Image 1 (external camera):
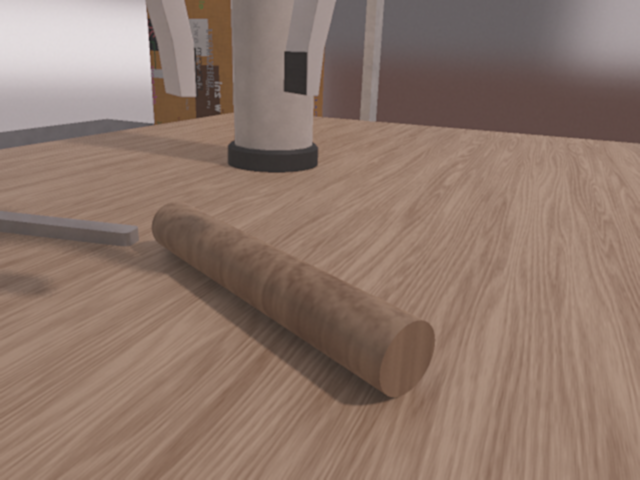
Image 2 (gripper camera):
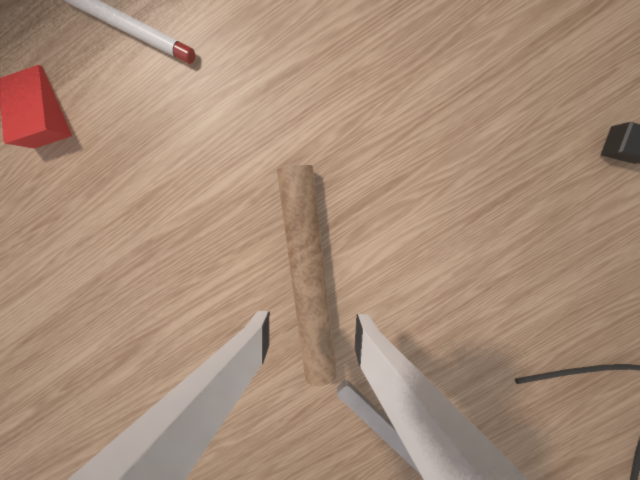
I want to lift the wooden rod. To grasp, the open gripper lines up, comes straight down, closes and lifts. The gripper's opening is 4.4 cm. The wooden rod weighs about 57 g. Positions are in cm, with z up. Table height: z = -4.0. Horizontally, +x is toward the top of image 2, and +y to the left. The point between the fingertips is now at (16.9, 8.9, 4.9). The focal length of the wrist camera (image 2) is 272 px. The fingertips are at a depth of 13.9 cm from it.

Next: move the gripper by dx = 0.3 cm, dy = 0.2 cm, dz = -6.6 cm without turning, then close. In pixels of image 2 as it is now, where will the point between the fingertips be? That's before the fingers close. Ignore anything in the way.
(310, 284)

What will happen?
It slips out of the fingers as they lift.
